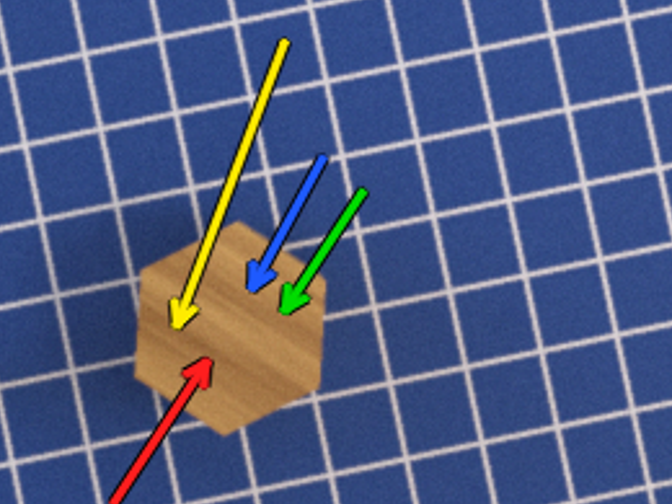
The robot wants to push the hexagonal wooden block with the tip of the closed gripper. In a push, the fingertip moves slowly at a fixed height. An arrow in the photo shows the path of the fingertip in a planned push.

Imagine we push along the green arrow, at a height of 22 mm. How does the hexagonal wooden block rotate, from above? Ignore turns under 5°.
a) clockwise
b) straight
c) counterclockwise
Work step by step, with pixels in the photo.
The push goes from (362, 192) to (285, 309).
In the photo, it goes mostly down.
The center of mass is at (232, 322).
The push's line passes right of the center of mass.
Pushing down, right of the center of mass, turns it clockwise.
Answer: a
